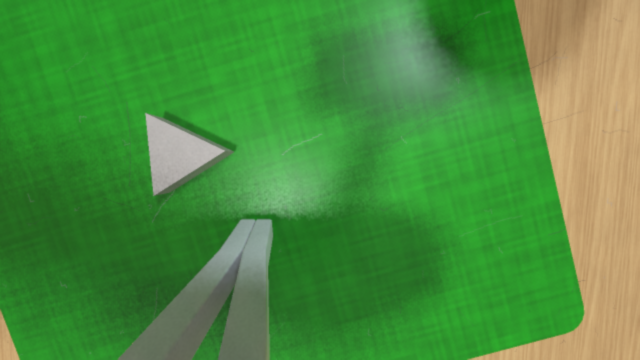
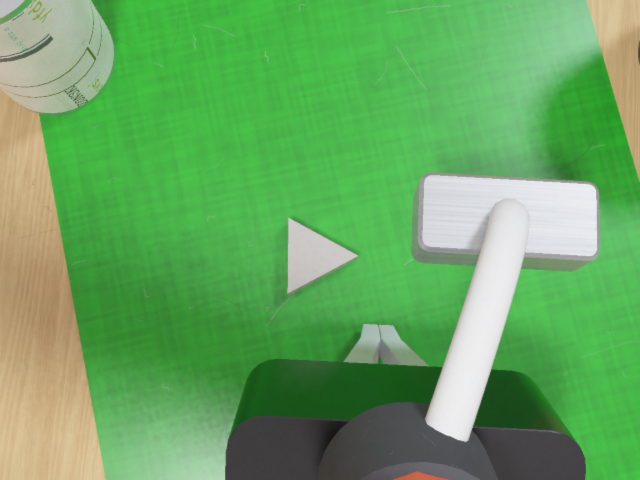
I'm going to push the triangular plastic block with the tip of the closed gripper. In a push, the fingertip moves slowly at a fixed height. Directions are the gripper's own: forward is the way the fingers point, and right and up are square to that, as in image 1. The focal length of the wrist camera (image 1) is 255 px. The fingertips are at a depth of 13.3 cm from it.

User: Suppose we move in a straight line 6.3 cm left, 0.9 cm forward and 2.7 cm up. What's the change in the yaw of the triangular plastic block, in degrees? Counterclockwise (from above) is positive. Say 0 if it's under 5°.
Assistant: -40
